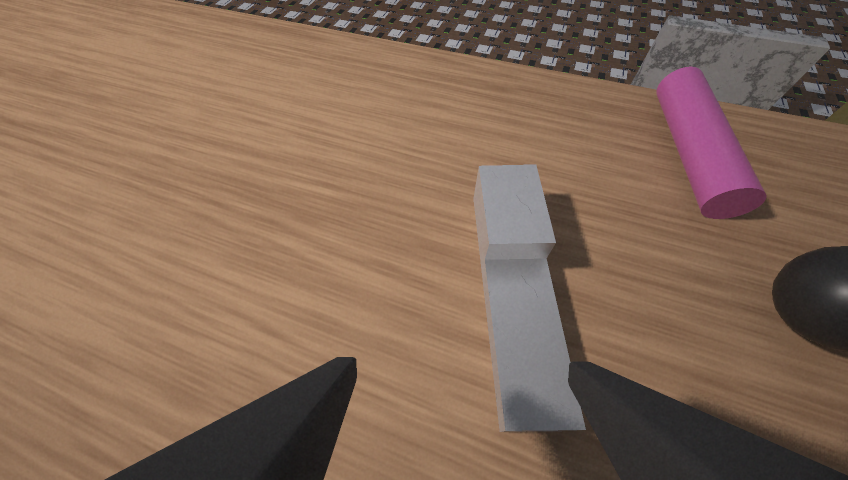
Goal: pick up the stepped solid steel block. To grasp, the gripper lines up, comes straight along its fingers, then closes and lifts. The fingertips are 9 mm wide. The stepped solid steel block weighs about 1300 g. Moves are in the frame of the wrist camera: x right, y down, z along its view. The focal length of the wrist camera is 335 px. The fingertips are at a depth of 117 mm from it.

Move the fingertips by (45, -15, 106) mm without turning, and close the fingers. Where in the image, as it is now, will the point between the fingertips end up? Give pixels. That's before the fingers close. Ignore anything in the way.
(510, 286)

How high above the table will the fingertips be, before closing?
8 mm

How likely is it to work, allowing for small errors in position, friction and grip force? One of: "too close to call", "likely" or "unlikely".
too close to call
